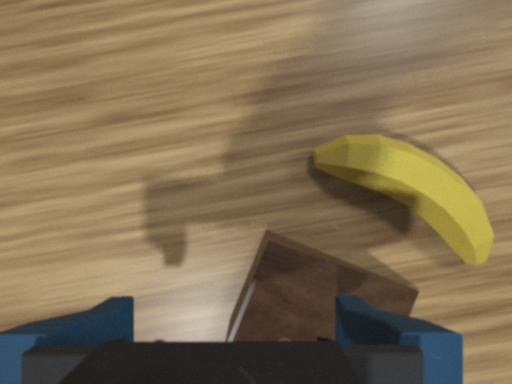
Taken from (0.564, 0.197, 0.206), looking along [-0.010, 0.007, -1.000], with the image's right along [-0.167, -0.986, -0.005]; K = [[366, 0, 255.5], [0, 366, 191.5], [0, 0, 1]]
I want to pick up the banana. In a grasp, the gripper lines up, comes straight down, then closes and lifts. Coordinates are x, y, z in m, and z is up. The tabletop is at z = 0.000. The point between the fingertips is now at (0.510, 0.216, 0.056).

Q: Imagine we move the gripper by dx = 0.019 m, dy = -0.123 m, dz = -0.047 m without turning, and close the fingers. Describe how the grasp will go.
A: It's held firmly, and lifts cleanly.

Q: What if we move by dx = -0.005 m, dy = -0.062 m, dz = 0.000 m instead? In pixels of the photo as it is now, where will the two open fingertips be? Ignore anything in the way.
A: (283, 311) and (485, 310)

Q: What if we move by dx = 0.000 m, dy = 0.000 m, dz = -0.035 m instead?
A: (157, 298) and (320, 297)
